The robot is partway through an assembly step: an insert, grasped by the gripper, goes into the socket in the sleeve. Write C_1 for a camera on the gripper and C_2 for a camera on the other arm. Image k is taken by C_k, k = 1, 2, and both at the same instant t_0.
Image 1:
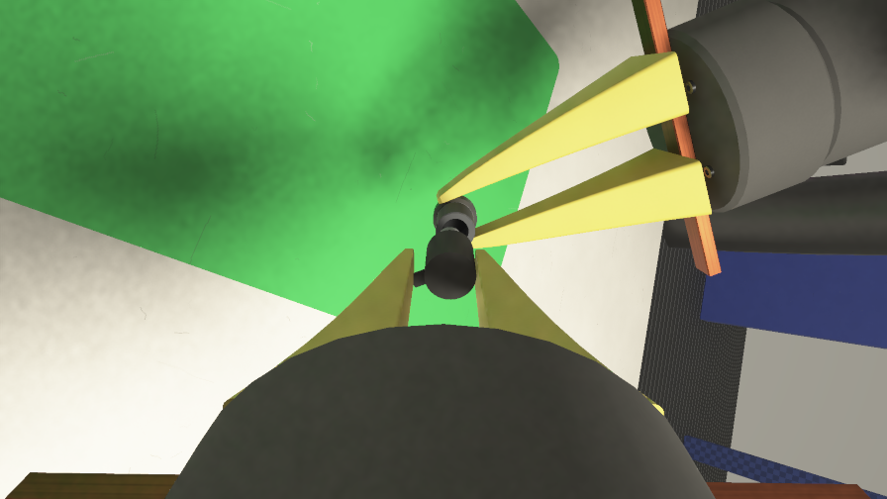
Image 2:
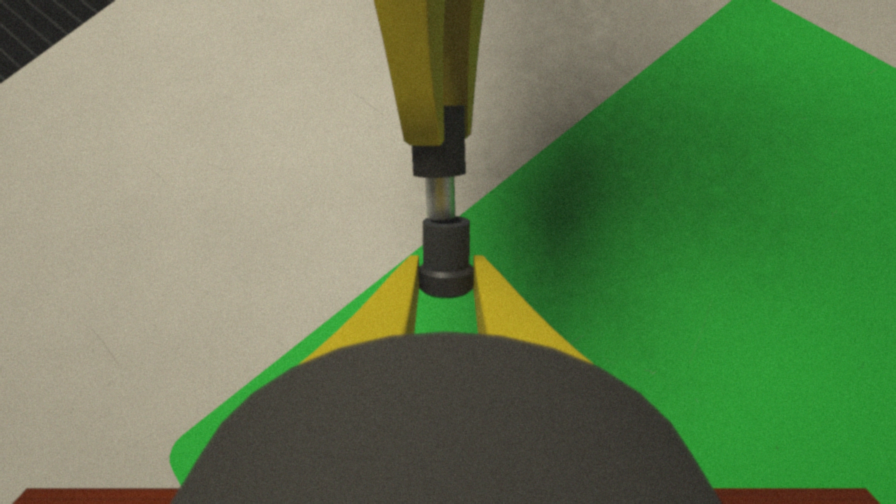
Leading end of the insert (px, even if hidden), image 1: (449, 238)
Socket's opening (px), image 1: (455, 231)
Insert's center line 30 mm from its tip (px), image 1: (450, 270)
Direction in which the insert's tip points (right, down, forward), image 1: [0.01, -0.38, 0.92]
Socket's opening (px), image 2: (446, 220)
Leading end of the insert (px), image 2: (441, 217)
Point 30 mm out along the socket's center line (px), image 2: (446, 124)
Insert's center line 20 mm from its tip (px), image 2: (438, 155)
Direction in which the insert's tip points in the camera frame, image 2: [0.04, 0.96, 0.29]
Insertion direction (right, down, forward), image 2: [0.00, 0.95, 0.30]
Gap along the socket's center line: 0.3 mm
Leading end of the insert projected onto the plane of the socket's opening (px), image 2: (441, 218)
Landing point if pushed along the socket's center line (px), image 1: (449, 237)
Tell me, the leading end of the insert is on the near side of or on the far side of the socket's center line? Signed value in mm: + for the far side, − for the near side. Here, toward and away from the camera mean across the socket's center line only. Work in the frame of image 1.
2.6
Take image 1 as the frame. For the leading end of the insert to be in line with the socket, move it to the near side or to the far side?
Near side
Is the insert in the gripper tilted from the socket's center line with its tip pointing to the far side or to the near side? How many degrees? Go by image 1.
Near side, 2 degrees
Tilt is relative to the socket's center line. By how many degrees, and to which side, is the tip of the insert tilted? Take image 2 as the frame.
2° to the right
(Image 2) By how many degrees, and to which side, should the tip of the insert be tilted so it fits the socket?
2° to the left
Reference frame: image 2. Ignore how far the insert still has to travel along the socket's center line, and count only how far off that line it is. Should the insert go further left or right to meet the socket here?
right
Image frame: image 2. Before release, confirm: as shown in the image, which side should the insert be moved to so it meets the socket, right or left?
Right
